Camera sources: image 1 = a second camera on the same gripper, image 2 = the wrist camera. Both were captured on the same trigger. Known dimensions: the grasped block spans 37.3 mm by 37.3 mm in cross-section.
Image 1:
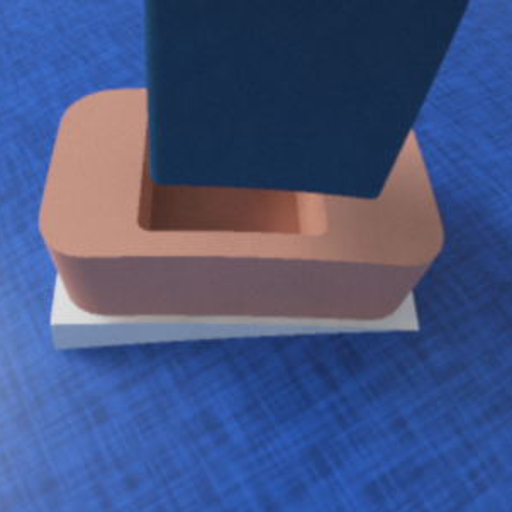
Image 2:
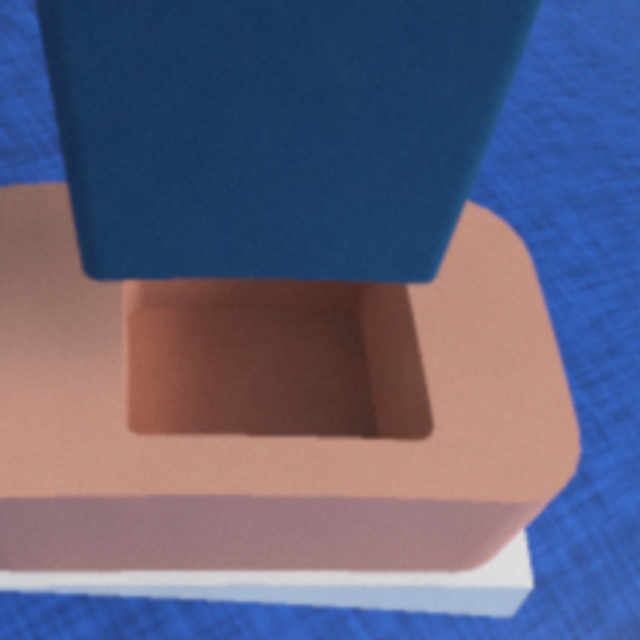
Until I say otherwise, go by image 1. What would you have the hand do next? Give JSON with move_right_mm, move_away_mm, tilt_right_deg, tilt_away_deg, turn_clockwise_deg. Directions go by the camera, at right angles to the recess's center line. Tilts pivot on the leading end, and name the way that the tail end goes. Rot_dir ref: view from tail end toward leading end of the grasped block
{"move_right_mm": -4.8, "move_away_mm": 6.8, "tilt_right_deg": -2, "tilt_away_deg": -2, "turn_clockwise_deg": 0}
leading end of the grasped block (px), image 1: x=262, y=116
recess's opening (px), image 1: x=231, y=162
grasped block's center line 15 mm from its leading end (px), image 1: x=274, y=48
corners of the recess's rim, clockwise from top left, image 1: x=148, y=107, x=308, y=112, x=328, y=236, x=136, y=231
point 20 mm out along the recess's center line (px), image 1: x=237, y=91
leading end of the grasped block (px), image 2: x=251, y=157
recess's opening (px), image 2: x=272, y=310
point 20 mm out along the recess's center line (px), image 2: x=292, y=202
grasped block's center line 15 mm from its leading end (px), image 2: x=258, y=57
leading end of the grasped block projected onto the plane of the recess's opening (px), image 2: x=237, y=268
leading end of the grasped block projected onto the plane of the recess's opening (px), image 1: x=251, y=188
